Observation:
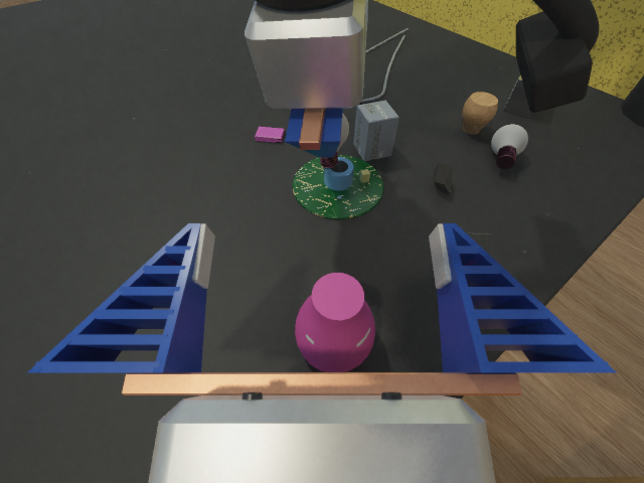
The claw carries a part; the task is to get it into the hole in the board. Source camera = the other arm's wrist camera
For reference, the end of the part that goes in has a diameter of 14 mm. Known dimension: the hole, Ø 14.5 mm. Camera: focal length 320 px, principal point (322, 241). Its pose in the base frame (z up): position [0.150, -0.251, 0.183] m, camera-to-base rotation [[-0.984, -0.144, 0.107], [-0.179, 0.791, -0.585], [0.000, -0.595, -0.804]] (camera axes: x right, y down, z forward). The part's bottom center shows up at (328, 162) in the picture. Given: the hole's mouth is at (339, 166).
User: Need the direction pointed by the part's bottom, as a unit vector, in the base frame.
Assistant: [0.00, -0.04, -1.00]
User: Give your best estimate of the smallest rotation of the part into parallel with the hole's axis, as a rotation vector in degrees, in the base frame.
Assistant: [2, 0, 0]
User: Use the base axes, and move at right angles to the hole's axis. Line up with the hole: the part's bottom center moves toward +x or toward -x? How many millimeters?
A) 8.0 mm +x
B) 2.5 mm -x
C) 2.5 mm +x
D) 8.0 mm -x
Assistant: D
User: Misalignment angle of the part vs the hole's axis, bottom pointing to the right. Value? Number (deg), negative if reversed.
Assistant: 0
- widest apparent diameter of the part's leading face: 17 px
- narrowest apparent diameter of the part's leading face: 12 px
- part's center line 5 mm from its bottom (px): (329, 157)
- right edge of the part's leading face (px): (337, 163)
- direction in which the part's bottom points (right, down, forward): [0.00, 0.56, 0.83]
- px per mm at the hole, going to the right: 1.3
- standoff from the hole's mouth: 2.4 mm
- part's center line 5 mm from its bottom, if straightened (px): (329, 157)
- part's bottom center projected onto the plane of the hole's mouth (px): (328, 165)
